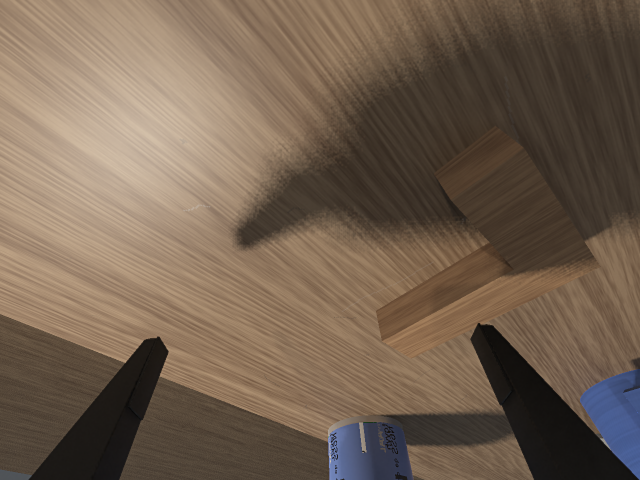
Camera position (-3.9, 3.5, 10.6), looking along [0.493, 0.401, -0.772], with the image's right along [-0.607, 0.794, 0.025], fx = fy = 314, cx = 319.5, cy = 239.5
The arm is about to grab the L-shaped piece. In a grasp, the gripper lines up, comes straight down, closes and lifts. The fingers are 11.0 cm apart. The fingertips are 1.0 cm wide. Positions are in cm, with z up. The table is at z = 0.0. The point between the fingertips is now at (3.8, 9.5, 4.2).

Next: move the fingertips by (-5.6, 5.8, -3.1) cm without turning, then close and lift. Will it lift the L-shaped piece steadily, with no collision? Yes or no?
Yes
